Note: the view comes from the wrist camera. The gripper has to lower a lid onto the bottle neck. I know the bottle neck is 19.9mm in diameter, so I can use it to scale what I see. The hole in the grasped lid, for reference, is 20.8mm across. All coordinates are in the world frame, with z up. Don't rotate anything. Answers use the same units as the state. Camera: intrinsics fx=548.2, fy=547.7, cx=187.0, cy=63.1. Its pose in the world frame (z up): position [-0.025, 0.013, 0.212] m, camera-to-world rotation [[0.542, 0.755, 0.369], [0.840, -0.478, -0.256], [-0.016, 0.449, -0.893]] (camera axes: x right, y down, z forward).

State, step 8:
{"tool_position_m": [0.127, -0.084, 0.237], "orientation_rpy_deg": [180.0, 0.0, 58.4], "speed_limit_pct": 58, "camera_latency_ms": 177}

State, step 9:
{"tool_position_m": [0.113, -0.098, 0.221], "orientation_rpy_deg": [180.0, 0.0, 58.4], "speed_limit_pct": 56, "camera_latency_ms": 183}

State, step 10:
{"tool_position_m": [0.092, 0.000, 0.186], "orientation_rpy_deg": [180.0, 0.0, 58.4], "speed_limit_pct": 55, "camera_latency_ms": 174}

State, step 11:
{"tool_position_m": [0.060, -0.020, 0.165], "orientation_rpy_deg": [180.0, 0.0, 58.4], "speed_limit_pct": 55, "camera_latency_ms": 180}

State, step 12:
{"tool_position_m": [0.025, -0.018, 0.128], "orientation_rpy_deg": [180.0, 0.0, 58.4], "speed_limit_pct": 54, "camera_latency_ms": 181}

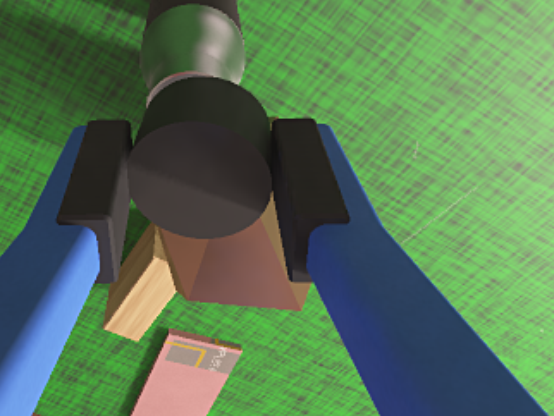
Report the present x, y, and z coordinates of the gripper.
[0.025, -0.018, 0.128]
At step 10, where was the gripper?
[0.092, 0.000, 0.186]
